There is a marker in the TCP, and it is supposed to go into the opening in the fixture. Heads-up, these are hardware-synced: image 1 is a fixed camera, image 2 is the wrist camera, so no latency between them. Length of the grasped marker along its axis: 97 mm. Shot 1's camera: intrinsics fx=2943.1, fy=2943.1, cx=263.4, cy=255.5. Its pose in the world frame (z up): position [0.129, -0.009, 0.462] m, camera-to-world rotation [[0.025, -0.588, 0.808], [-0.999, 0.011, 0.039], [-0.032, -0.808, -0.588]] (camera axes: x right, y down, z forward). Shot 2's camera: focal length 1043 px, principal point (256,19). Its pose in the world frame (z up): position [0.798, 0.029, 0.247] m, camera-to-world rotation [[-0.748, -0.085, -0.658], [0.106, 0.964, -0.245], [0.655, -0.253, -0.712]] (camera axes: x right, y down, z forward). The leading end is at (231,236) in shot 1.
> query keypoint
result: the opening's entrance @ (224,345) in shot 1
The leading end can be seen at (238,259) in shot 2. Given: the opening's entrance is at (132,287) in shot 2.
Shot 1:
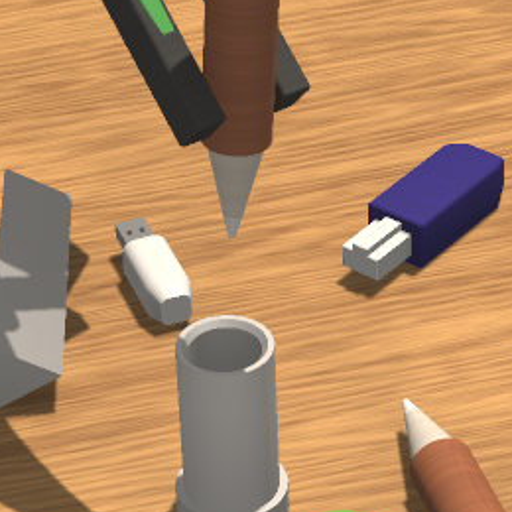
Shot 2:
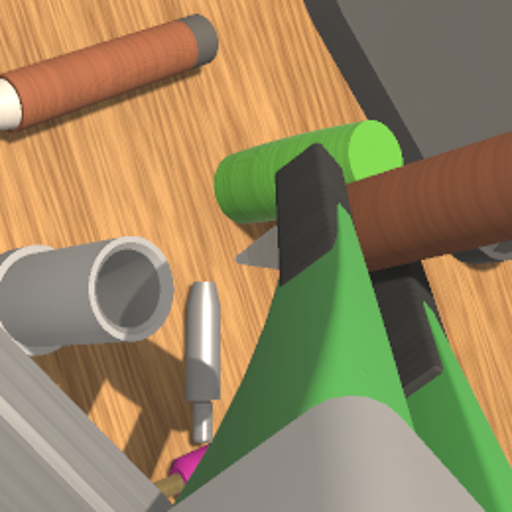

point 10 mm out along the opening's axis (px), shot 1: (223,310)
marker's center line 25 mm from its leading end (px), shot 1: (236,139)
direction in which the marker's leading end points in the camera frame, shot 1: [-0.04, 0.84, 0.54]
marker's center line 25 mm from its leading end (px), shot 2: (317,238)
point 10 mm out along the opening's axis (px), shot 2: (159,284)
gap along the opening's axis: 32.9 mm
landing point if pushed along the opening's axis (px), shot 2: (144,272)
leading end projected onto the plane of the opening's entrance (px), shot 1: (237,354)
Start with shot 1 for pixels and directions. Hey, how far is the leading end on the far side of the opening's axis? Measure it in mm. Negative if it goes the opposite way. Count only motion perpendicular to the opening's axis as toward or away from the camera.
-3.5
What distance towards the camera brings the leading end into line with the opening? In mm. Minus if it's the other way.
-3.5
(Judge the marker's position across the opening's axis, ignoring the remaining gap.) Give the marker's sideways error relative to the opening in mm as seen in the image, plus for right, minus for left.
+2.8 mm
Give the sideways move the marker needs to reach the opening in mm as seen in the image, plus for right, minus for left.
-2.8 mm
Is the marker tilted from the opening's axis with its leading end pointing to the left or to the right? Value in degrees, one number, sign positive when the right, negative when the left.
-4.4
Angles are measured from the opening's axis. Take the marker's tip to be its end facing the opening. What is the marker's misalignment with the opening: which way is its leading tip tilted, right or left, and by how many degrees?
Left, 4.4 degrees
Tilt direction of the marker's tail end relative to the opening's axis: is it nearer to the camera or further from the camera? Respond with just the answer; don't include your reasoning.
further
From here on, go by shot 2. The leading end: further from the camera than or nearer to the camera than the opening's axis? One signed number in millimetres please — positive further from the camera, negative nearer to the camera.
3.4
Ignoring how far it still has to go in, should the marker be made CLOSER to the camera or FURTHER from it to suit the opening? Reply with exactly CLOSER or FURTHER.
CLOSER
